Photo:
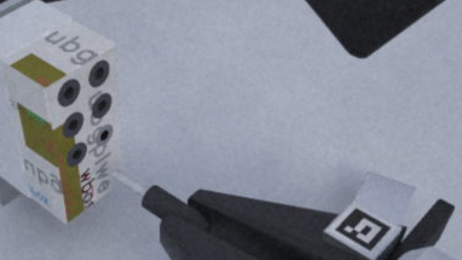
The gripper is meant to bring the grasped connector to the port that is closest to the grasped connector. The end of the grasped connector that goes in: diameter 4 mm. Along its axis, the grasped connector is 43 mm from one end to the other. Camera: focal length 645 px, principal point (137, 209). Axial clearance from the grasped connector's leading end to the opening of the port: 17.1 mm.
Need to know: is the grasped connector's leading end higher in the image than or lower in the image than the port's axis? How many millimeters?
2 mm higher
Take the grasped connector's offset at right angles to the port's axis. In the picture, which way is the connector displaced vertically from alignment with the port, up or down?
Up
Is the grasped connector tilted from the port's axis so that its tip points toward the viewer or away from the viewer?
Toward
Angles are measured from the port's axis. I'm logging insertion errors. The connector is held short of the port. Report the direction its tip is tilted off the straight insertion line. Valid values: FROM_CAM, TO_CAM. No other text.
TO_CAM
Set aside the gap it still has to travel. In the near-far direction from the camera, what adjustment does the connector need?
Move it nearer the camera.
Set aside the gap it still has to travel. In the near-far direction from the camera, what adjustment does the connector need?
Move it nearer the camera.
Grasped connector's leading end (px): (113, 172)
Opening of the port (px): (76, 154)
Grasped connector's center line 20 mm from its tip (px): (154, 199)
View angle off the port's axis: 55 degrees
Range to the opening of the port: 24.9 cm
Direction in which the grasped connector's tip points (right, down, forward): [-0.74, -0.50, 0.45]
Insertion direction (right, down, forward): [-0.72, -0.50, 0.47]
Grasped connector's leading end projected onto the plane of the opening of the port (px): (82, 151)
